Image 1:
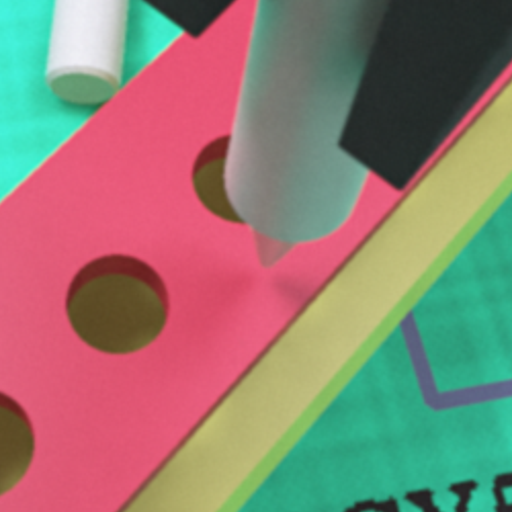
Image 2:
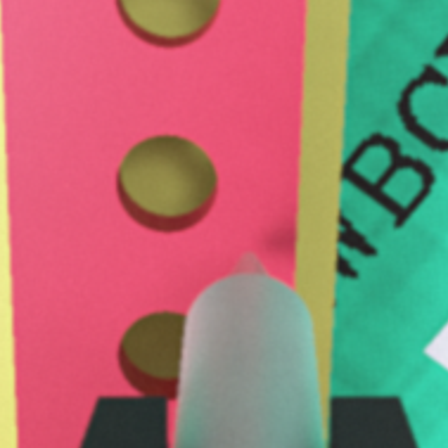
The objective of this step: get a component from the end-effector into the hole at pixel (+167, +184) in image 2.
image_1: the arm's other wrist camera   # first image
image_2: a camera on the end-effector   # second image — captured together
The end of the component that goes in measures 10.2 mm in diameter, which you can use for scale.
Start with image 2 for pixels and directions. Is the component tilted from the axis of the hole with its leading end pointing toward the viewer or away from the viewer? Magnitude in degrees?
1° toward
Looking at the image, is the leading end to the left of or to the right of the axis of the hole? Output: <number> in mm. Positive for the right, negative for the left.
10
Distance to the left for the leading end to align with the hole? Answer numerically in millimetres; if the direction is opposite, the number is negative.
10
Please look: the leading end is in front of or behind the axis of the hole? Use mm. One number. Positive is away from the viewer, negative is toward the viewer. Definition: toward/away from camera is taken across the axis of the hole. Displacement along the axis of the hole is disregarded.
8
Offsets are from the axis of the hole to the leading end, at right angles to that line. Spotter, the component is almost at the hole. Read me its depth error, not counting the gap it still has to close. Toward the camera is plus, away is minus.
-8 mm
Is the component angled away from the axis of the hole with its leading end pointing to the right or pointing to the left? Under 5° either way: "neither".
neither
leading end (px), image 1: x=267, y=260
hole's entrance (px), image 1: x=240, y=177
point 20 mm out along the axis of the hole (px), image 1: x=260, y=103
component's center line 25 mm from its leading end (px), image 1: x=294, y=170
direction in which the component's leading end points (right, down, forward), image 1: [0.01, 0.52, 0.86]
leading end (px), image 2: x=248, y=259
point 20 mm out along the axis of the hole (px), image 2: x=159, y=238
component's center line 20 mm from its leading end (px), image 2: x=248, y=324
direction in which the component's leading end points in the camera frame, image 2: [0.00, -0.41, 0.91]
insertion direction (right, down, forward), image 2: [-0.01, -0.40, 0.92]
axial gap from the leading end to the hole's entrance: 4 mm
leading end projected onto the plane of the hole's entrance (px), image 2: x=248, y=247
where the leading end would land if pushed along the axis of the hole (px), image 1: x=262, y=273
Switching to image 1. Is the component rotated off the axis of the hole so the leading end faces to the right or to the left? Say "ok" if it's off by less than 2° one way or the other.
ok
